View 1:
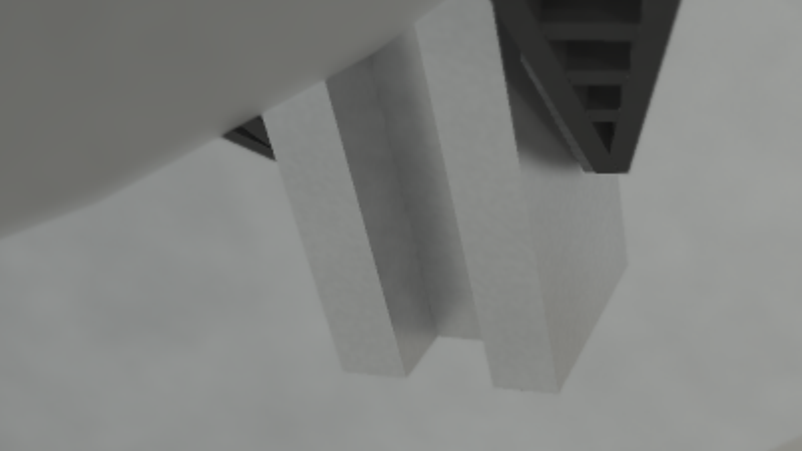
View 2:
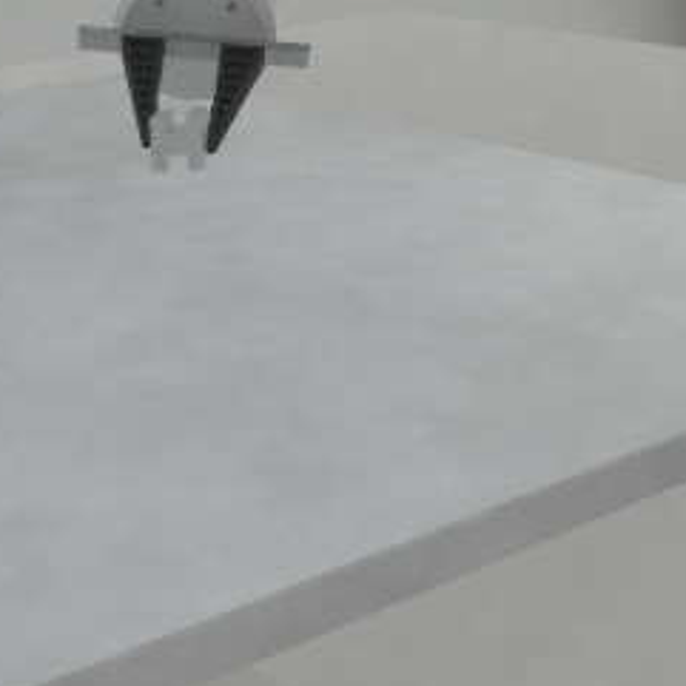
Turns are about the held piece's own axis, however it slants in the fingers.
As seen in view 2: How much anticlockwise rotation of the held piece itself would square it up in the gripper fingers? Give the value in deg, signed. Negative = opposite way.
-7.7
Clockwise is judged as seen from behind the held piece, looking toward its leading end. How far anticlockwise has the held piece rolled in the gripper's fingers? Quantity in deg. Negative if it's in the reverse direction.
-7.7
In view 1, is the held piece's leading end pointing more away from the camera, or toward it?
away
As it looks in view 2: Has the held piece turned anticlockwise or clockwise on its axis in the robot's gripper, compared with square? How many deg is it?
anticlockwise, 7.7 degrees
